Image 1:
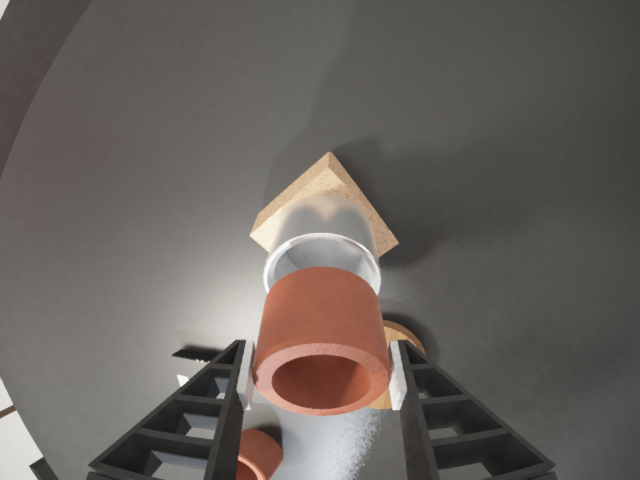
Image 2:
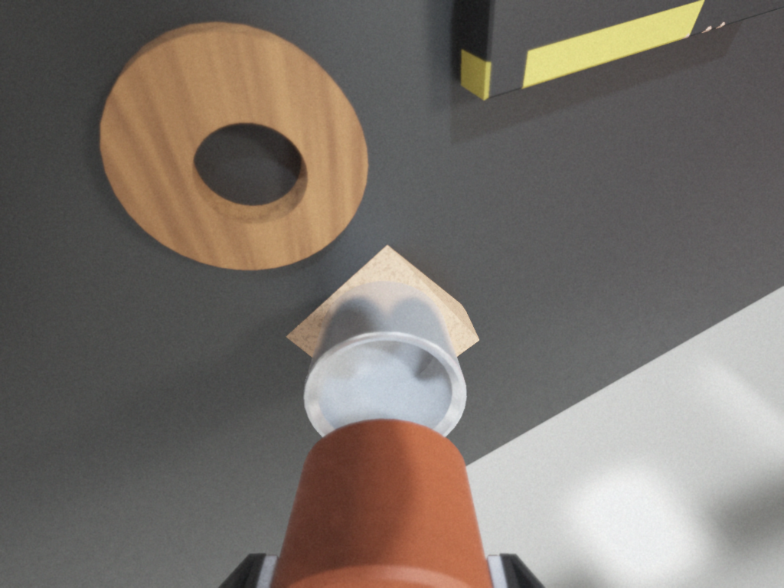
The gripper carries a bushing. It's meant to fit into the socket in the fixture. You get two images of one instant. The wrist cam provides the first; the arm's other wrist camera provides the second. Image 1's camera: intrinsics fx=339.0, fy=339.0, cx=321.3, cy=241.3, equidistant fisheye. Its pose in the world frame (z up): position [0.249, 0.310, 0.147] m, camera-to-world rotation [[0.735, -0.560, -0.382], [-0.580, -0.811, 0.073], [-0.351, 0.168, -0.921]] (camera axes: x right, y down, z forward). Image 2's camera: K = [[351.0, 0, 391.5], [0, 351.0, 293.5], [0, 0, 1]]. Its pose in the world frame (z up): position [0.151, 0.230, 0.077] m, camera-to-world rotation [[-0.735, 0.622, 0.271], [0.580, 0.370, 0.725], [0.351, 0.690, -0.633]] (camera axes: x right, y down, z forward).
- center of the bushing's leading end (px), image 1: (321, 312)
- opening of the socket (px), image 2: (385, 402)
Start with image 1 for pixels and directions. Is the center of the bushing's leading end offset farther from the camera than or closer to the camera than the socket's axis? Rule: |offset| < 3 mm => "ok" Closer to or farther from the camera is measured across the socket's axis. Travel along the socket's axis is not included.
closer
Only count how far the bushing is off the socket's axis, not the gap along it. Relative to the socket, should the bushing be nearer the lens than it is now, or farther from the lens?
Farther
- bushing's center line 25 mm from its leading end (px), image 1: (321, 380)
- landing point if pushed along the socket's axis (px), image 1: (323, 275)
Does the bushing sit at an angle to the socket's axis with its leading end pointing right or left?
left
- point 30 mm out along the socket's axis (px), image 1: (318, 349)
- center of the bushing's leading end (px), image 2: (384, 479)
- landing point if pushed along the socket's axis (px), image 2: (383, 415)
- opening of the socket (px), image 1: (322, 284)
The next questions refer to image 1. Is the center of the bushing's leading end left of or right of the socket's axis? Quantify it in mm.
right, 0.3 mm
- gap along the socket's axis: 18.9 mm
